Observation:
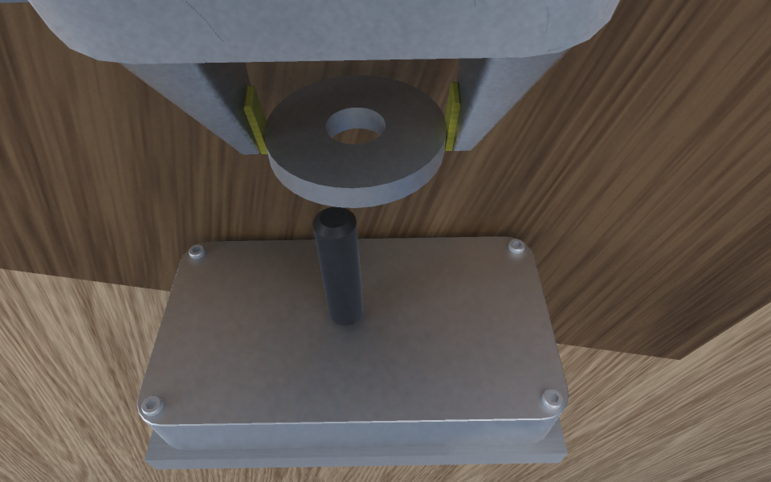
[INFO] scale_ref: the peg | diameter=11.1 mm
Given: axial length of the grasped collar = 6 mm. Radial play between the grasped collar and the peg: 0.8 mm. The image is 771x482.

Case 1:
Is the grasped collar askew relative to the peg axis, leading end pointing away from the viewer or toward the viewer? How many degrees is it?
0°
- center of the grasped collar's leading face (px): (356, 146)
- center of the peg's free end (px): (333, 217)
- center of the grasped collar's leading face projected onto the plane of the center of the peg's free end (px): (361, 211)
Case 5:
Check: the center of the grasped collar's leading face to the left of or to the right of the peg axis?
right
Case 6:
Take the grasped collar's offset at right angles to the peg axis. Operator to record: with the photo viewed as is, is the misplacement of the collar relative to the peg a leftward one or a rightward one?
Rightward
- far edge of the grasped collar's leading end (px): (350, 96)
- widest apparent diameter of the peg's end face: 29 px
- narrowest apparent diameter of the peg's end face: 21 px
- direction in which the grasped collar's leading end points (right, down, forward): [0.01, 0.64, 0.77]
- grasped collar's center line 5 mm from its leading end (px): (355, 127)
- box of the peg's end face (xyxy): [319, 206, 348, 227]
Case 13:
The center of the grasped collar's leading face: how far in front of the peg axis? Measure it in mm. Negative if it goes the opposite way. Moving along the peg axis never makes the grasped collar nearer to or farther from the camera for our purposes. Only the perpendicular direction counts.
-1
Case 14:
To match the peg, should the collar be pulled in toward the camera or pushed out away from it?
Pulled in
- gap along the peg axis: 21 mm
